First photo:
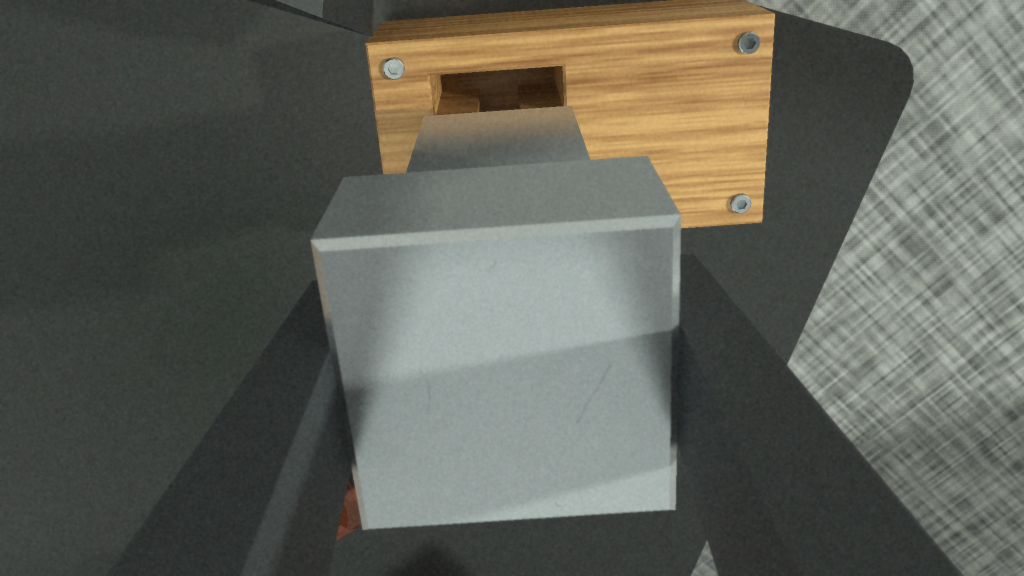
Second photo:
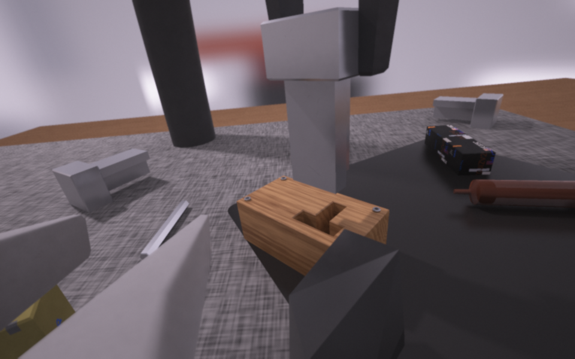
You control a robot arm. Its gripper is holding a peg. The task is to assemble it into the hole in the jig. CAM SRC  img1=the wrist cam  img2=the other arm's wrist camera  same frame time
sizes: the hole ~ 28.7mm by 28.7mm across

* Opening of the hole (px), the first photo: (500, 136)
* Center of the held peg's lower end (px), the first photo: (502, 181)
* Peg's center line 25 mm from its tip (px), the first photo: (504, 227)
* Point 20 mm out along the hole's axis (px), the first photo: (501, 162)
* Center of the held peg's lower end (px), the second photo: (328, 176)
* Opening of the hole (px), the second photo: (326, 214)
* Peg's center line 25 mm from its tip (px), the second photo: (327, 133)
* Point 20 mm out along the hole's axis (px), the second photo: (325, 184)
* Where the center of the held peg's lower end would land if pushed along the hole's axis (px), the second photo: (329, 212)
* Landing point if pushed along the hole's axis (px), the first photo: (501, 148)
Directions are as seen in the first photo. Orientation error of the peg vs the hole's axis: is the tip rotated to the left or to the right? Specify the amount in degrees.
0 degrees
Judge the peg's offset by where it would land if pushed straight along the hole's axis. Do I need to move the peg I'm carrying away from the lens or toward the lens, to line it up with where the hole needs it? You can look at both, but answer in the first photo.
I need to move it toward the lens.
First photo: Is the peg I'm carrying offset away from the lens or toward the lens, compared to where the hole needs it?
It's offset away from the lens.
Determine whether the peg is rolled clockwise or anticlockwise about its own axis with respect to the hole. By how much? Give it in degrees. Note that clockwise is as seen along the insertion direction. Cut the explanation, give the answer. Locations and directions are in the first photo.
0 degrees
